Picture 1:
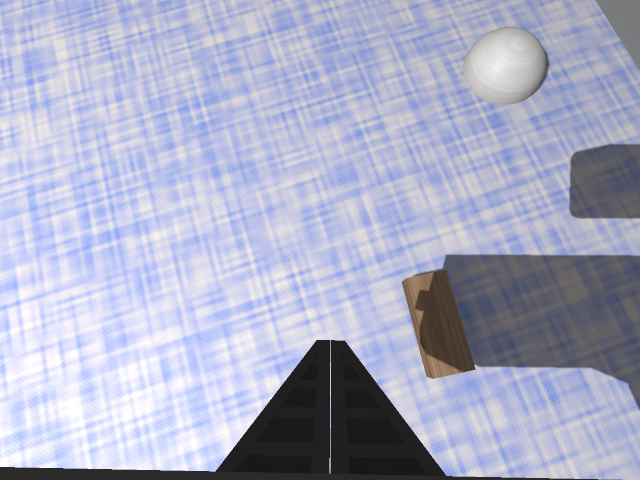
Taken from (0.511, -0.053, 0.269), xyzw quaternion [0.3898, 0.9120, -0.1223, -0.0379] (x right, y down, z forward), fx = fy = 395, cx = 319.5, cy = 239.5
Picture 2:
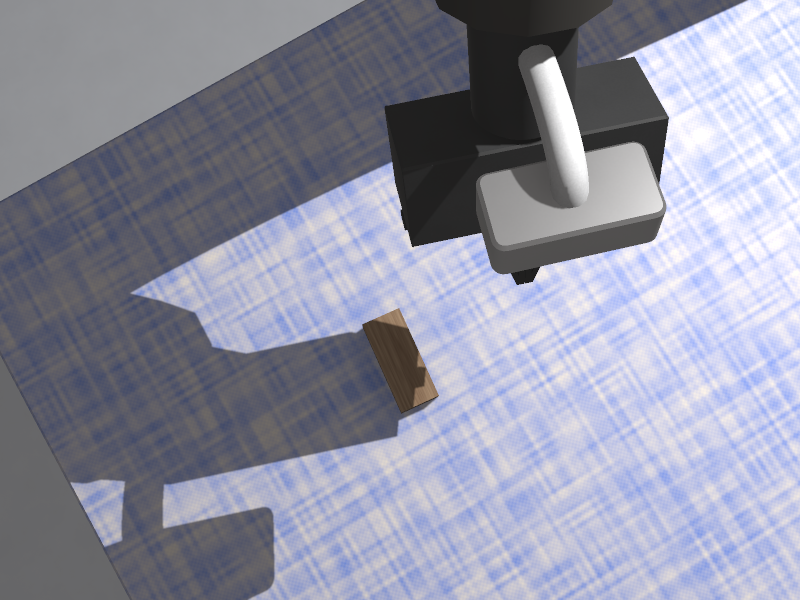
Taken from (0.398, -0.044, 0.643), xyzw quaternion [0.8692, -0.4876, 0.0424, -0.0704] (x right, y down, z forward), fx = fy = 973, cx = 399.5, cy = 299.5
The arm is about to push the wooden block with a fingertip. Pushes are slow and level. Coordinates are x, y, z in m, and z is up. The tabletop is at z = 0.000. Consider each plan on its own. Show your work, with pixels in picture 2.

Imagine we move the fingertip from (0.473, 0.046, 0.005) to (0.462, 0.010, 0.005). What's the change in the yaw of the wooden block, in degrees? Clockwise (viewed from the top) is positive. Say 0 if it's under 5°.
Center of mass: (400, 361)
Path: (338, 292) to (376, 334)
The line of the push goes through the center of mass.
That leaves almost no lever to turn it.
Answer: 0

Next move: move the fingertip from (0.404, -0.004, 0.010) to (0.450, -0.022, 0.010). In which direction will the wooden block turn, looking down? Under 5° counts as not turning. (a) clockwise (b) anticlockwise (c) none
Center of mass: (400, 361)
Path: (347, 419) to (408, 373)
Looking along the push, its line passes 0.010 m right of the center of mass.
Pushing on the right turns it counterclockwise.
Answer: b

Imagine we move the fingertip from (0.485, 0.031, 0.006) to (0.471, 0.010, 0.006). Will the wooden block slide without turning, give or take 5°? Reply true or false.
Center of mass: (400, 361)
Path: (367, 288) to (382, 323)
The line of the push goes through the center of mass.
That leaves almost no lever to turn it.
Answer: true
